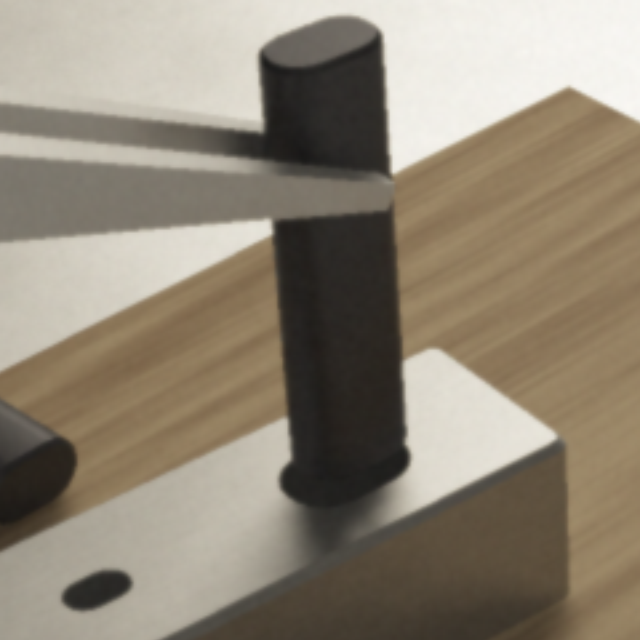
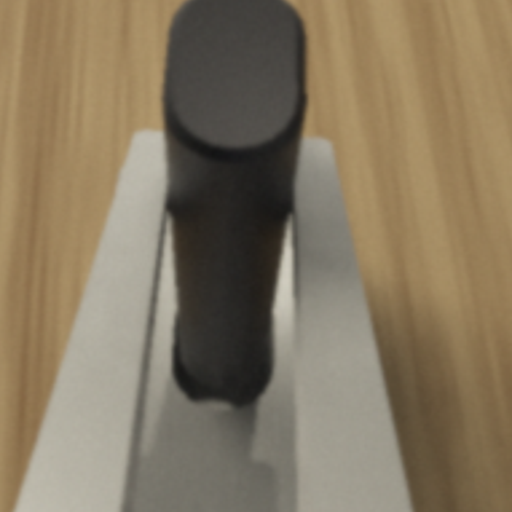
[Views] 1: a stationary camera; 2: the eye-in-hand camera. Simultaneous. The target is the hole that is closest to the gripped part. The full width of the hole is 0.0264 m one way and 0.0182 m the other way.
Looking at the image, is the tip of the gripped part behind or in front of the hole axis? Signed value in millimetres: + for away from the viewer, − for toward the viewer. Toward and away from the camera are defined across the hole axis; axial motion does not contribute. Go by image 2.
1.3
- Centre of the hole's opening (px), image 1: (345, 468)
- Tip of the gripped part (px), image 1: (349, 451)
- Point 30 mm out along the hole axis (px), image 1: (335, 335)
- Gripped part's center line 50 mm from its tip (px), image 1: (333, 225)
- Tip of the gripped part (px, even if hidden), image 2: (224, 330)
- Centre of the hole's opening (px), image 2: (223, 342)
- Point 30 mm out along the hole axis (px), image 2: (226, 284)
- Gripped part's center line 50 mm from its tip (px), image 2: (229, 214)
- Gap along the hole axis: 3.4 mm
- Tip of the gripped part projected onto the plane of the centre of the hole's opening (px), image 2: (223, 335)
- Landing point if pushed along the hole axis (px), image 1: (350, 465)
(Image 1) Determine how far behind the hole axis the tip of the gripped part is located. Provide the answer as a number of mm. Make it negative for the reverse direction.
0.7
